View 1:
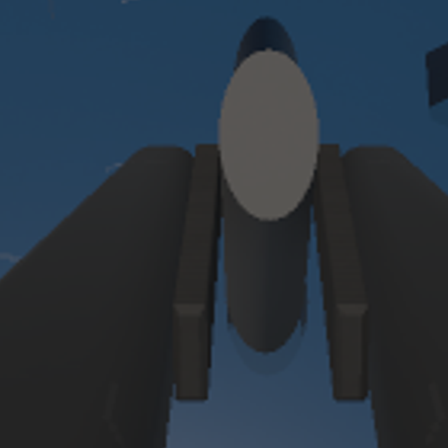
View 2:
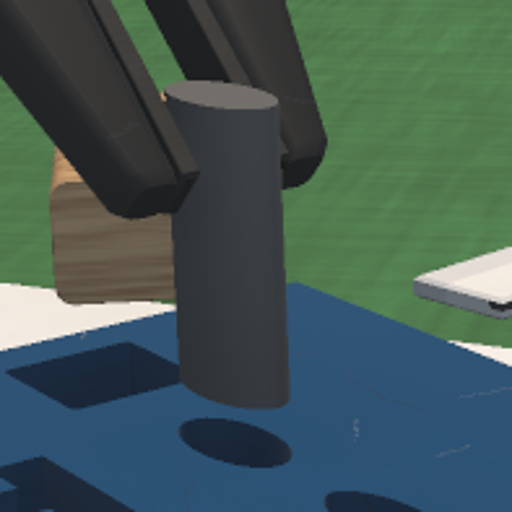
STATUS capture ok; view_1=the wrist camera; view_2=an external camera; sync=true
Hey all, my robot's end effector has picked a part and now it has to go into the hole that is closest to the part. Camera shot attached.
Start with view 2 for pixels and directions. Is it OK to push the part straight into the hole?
Yes. It's lined up and straight, so slide it straight in.

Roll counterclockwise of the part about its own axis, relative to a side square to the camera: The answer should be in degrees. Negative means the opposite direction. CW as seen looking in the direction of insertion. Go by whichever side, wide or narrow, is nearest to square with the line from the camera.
32
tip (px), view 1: (265, 278)
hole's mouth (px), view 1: (267, 301)
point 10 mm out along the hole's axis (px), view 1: (267, 261)
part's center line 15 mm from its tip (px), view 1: (266, 212)
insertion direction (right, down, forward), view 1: [0.00, 0.48, 0.88]
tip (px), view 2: (234, 386)
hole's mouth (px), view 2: (234, 442)
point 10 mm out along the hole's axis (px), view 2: (230, 347)
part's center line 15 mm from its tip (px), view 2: (227, 242)
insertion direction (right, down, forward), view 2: [0.02, 0.96, 0.27]
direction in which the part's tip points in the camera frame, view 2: [0.02, 0.96, 0.27]
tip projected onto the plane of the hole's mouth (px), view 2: (236, 441)
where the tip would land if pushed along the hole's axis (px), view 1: (265, 300)
